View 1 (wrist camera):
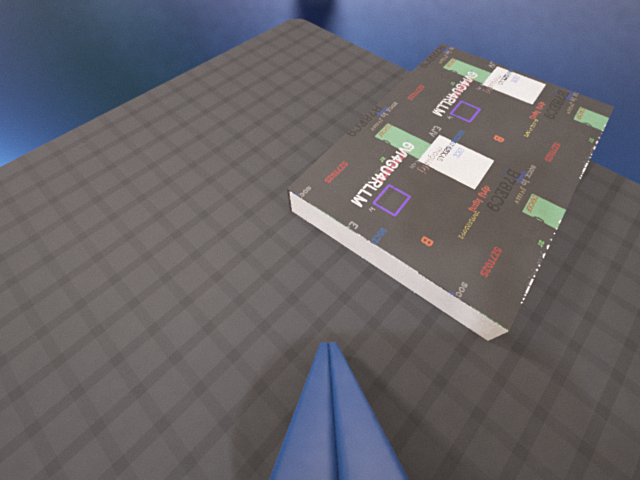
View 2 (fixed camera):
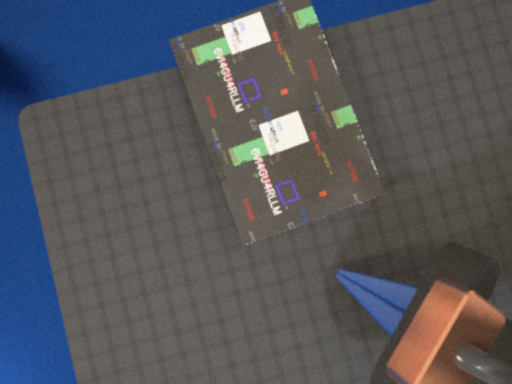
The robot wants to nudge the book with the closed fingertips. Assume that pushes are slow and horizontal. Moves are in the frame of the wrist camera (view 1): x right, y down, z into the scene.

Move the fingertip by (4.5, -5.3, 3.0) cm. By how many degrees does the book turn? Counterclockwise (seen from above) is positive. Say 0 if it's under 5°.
0

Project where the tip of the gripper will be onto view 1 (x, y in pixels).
(403, 243)

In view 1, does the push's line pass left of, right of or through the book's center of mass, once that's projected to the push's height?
Through it

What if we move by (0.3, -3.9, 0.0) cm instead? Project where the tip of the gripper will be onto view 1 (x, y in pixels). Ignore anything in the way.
(333, 271)

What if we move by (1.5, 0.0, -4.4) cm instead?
(375, 394)
